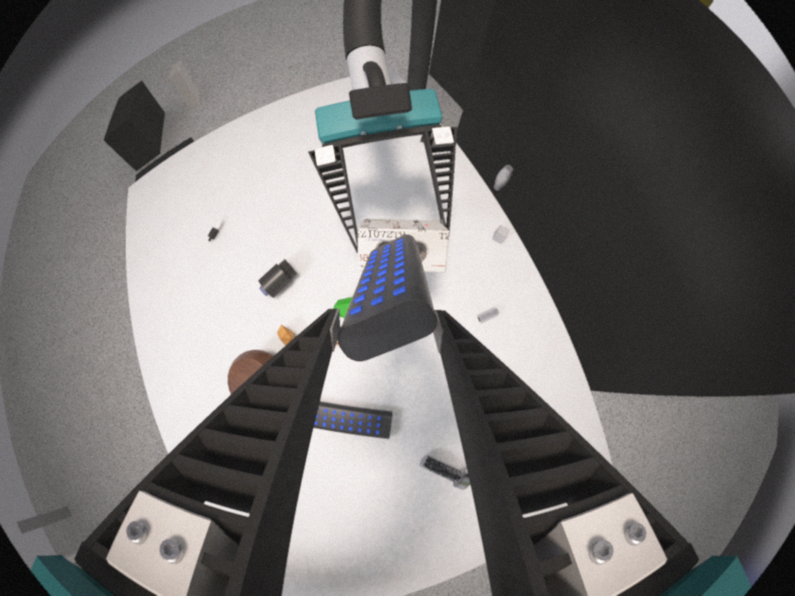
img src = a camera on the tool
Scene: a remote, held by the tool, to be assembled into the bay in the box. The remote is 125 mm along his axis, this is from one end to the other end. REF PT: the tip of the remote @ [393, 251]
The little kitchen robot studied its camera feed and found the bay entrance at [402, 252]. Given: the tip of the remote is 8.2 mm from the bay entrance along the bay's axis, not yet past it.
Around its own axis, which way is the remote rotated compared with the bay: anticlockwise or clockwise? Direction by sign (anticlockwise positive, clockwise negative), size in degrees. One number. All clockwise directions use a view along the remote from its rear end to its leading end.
27
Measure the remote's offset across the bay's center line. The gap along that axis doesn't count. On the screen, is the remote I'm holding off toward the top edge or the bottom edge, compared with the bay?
top
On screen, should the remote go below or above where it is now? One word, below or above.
below
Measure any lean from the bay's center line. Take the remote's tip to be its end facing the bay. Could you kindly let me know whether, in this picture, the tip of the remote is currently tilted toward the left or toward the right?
The tip is tilted toward the right.
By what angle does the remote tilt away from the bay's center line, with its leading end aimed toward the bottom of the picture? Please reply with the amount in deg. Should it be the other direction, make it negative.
1
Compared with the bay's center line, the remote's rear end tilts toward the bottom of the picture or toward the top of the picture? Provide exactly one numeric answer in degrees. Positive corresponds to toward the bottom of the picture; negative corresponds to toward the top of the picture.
-1
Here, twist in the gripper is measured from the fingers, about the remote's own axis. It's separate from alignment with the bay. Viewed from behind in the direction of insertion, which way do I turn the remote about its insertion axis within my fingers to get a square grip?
Clockwise
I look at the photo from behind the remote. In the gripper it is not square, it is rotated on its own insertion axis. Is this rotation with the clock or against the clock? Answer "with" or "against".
against
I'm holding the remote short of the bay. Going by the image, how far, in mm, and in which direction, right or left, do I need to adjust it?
7.4 mm, right
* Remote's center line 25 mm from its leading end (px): [392, 260]
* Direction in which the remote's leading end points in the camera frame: [0.01, -0.40, 0.92]
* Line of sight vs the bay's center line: 15°
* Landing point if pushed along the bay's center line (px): [392, 248]
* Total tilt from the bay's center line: 2°
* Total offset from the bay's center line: 8.2 mm
